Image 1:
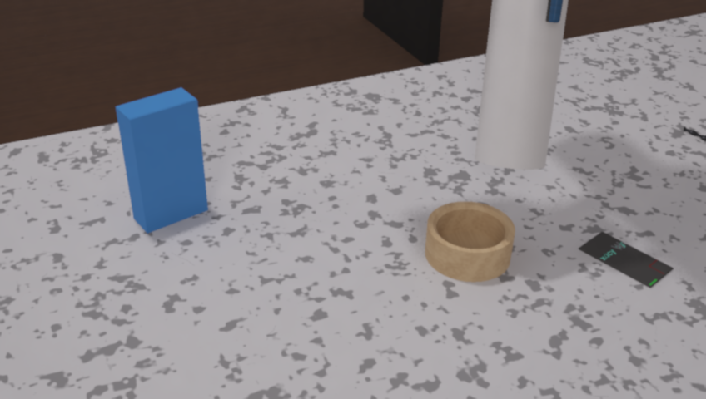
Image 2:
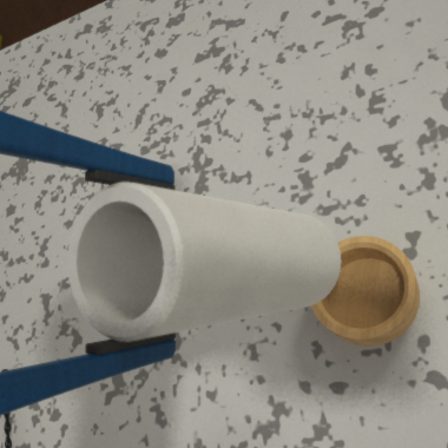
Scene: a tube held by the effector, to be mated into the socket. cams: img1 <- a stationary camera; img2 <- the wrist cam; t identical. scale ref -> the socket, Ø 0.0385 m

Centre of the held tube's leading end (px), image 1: (509, 161)
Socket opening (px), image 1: (471, 225)
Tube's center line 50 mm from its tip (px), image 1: (521, 68)
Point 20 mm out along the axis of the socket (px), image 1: (474, 196)
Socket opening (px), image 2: (359, 285)
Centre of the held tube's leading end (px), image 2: (296, 260)
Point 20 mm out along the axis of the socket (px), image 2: (351, 273)
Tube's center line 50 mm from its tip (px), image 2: (227, 261)
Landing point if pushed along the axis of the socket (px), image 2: (320, 286)
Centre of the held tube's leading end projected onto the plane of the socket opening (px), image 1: (500, 221)

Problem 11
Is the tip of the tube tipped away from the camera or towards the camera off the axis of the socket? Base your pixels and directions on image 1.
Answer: Towards

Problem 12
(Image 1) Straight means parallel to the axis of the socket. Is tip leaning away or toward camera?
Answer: toward

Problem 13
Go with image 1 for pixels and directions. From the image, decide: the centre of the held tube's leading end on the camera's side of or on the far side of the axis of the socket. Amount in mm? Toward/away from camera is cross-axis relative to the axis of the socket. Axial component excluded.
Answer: Far side, 9 mm

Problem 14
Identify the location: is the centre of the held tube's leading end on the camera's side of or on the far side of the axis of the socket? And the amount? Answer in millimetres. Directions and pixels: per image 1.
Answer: Far side, 9 mm

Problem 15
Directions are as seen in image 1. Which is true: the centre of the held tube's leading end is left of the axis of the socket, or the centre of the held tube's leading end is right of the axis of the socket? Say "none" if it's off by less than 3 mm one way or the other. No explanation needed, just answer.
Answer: Right

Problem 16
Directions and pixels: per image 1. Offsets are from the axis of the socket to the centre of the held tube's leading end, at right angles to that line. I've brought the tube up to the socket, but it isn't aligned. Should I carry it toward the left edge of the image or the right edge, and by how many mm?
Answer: The left edge, 16 mm
